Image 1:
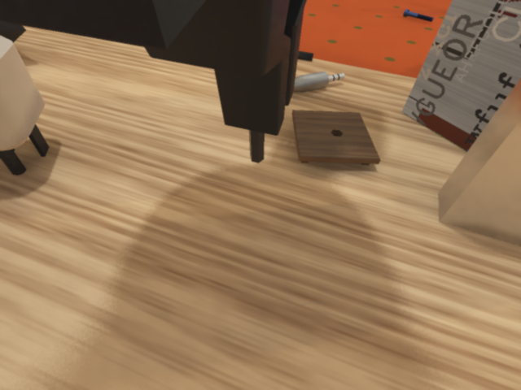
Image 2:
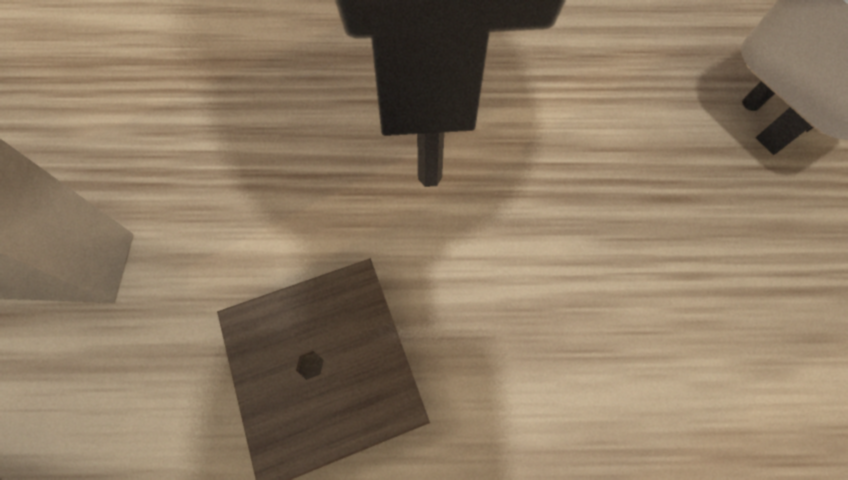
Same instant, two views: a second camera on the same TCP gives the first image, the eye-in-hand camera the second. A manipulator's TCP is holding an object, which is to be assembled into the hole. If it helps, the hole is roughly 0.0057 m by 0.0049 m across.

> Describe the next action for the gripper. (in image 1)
Tilt the object's tail end 11° to the far side, pivoting on its tip. Roll it 16° counterclockwise, as seen from its tail end. Move the object 29.2 mm right and 34.2 mm to the far side. Then guide it straight in.
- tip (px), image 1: (257, 158)
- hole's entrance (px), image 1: (336, 133)
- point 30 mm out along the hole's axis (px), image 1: (356, 65)
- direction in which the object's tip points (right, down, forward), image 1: [0.00, 0.54, 0.84]
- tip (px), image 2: (430, 179)
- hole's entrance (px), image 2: (309, 365)
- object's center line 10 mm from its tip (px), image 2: (430, 146)
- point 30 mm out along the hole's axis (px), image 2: (267, 336)
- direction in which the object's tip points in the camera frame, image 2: [0.00, 0.54, 0.84]
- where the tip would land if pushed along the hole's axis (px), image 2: (429, 193)
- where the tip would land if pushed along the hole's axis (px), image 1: (256, 171)
